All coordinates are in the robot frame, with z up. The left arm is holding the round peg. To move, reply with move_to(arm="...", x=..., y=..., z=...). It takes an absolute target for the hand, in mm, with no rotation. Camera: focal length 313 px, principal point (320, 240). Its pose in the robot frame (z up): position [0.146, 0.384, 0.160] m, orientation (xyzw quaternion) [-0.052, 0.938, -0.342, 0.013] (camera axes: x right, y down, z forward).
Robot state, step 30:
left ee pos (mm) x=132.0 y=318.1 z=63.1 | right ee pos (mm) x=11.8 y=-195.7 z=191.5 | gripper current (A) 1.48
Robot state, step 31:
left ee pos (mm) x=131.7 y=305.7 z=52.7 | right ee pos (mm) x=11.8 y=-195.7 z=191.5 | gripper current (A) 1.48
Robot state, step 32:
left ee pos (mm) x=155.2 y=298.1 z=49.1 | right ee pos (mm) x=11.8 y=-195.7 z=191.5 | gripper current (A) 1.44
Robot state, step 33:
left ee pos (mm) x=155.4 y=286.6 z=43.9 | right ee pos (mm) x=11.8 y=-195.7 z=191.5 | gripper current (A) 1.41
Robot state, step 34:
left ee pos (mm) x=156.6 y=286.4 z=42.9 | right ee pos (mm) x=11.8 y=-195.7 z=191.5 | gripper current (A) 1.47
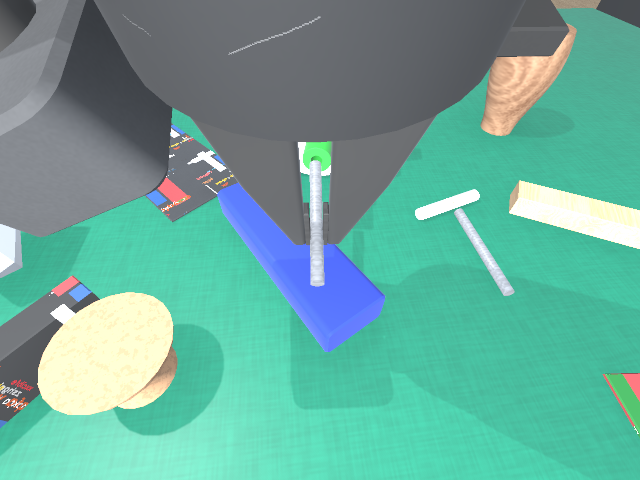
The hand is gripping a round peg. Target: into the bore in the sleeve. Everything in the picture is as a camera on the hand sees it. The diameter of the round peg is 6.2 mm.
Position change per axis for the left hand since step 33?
x=1.2 y=-0.2 z=-1.0

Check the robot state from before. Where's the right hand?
x=11.8 y=-195.7 z=191.5

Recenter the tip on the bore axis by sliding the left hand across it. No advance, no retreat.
move_to(arm="left", x=156.2, y=286.4, z=43.5)
